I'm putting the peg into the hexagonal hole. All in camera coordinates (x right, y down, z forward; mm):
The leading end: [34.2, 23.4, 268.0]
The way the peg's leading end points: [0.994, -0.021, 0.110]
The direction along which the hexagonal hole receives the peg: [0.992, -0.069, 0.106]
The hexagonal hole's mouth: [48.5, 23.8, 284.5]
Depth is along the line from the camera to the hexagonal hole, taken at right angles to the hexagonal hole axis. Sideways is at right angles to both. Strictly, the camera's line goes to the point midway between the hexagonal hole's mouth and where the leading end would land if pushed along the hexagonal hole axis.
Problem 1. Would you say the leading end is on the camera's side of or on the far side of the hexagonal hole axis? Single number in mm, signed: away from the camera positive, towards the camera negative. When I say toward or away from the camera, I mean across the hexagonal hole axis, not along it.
-15.0
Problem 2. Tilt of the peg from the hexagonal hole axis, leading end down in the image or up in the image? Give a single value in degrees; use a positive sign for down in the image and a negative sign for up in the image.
3
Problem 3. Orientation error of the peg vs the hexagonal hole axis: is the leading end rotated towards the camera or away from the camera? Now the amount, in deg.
0°
